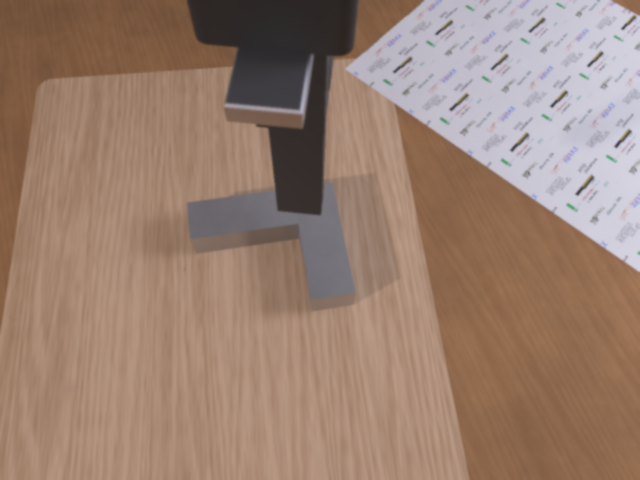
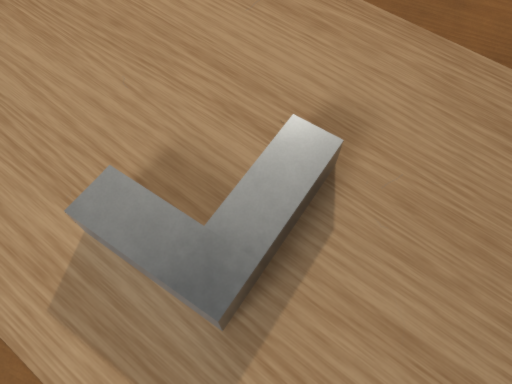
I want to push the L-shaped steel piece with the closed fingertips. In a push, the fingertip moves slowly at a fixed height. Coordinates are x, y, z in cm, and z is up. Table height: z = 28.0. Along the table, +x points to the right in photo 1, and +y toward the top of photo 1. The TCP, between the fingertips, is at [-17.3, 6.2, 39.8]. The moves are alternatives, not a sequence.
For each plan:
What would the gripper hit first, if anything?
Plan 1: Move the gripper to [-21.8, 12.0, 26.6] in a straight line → The L-shaped steel piece
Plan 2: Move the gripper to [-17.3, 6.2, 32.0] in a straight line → Nothing
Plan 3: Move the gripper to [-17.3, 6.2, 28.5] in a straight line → The L-shaped steel piece
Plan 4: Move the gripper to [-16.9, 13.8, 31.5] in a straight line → Nothing
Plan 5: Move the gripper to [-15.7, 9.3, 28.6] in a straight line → The L-shaped steel piece
